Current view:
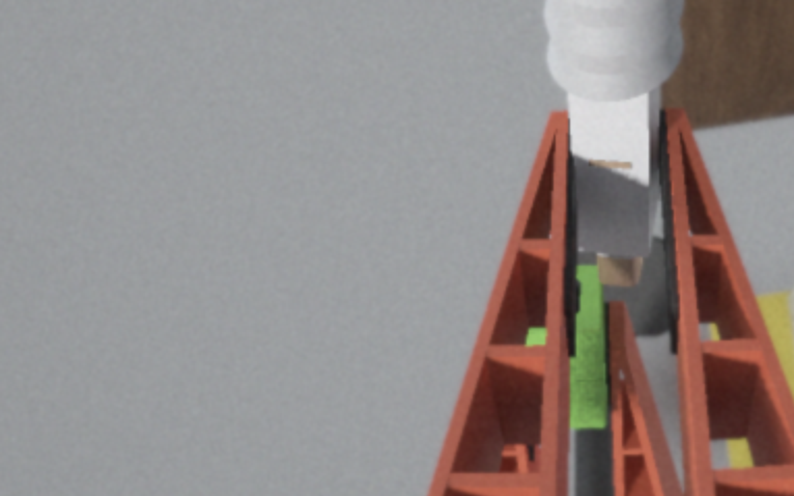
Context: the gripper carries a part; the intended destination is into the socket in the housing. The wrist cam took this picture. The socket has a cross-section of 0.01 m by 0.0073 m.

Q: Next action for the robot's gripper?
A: Tilt the part's tail end 7° away from the camera, pivoting on its tip. Roll it 9° counterclockwise, as seen from its tail end. Shift the part 11 mm left. Then push it straight in.
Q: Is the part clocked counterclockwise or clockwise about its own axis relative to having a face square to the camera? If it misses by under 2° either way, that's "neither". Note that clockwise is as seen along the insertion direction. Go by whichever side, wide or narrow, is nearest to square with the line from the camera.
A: clockwise
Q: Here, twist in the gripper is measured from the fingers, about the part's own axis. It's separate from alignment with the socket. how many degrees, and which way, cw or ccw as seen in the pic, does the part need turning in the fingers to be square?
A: 9° ccw
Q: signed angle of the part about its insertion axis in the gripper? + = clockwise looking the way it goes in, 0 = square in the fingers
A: +9°
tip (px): (621, 265)
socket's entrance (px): (558, 296)
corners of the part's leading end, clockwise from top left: (606, 245), (644, 248), (637, 287), (597, 283)
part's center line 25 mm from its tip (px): (618, 149)
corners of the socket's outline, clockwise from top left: (539, 278), (580, 277), (579, 315), (536, 316)
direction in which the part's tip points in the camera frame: [0.02, 0.78, 0.63]
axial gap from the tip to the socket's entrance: 6 mm
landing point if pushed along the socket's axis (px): (622, 295)
